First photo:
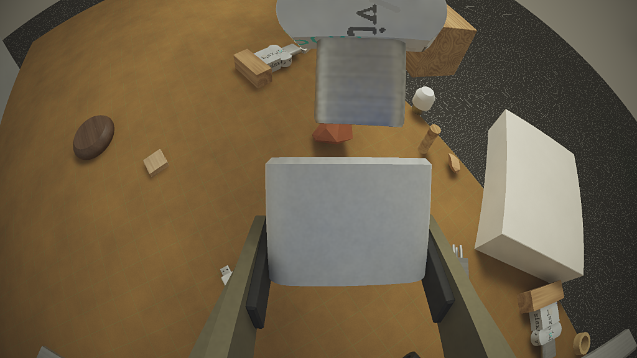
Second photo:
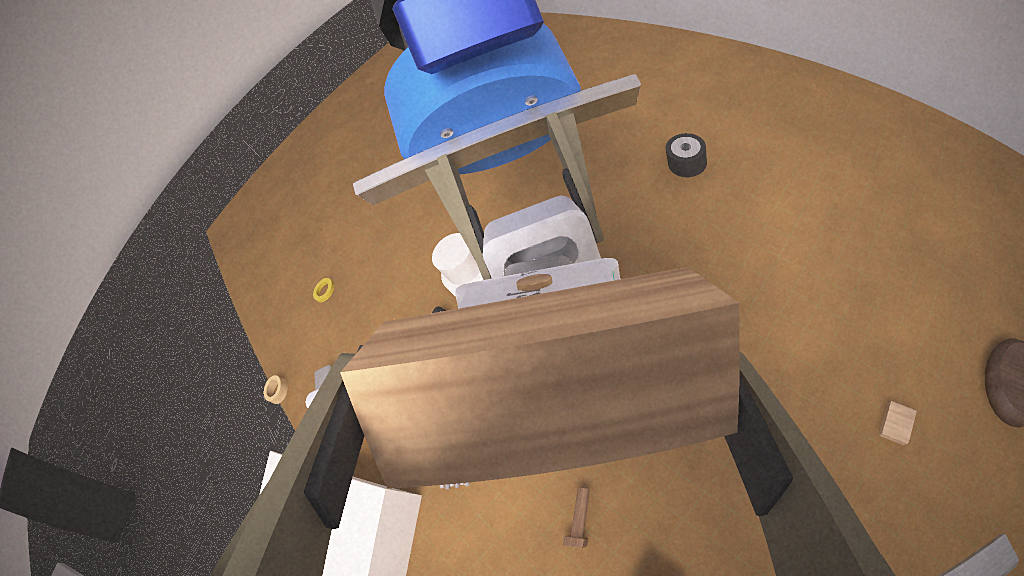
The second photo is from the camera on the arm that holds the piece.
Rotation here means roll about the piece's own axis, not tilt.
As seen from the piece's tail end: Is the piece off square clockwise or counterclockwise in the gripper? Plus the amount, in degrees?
Counterclockwise, 11°
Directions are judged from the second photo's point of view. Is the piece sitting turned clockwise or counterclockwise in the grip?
Counterclockwise
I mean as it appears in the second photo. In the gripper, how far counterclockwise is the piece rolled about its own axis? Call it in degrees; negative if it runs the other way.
11
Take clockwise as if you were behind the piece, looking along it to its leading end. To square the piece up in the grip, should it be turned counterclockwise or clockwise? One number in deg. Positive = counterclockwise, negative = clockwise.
-11
